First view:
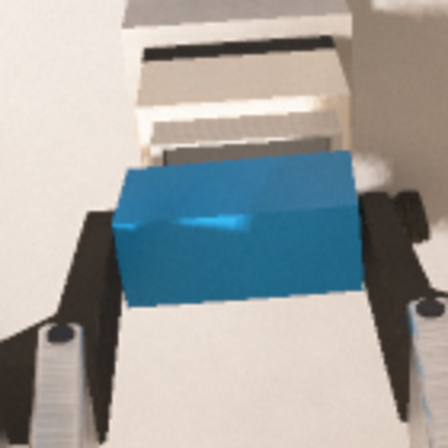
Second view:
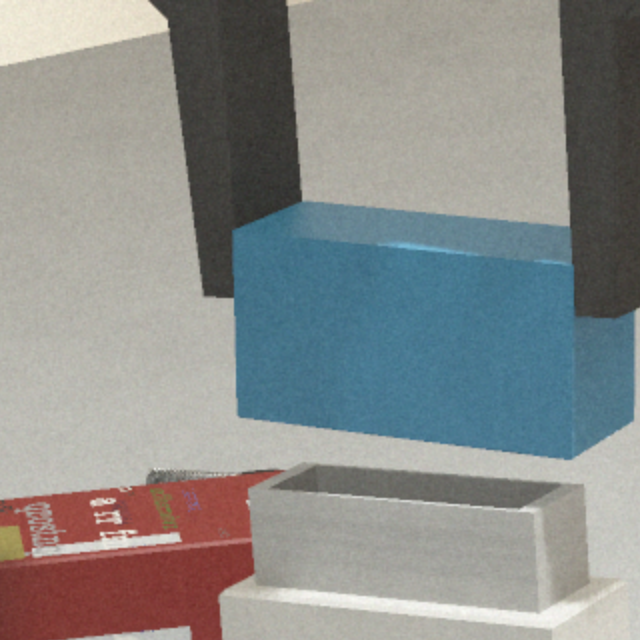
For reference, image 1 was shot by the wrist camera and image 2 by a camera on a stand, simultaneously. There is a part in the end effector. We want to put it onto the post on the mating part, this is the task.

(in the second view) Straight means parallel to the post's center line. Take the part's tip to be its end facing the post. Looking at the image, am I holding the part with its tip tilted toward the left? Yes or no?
Yes

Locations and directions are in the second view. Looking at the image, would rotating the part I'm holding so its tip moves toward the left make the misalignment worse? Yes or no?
Yes

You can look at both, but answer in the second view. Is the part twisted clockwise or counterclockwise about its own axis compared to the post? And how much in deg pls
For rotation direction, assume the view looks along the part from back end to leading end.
counterclockwise, 3 deg
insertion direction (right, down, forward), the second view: [0.07, 0.96, 0.28]
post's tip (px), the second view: (414, 486)
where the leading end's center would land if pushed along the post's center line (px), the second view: (438, 481)
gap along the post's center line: 7.7 mm
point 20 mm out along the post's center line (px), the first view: (252, 213)
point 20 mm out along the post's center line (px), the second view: (403, 327)
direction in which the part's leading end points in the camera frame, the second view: [0.02, 0.95, 0.31]
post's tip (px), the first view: (248, 168)

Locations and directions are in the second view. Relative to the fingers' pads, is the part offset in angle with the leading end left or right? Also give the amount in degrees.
left, 4 deg
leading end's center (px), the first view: (242, 199)

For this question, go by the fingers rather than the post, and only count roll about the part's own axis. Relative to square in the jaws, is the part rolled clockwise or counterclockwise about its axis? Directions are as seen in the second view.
counterclockwise
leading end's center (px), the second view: (434, 420)

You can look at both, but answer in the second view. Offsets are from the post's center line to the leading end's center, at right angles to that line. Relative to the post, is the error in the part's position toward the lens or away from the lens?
Away from the lens

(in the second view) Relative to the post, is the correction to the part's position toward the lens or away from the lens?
Toward the lens
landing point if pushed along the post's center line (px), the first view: (241, 182)
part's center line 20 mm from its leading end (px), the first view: (239, 248)

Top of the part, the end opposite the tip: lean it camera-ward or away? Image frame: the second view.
Away
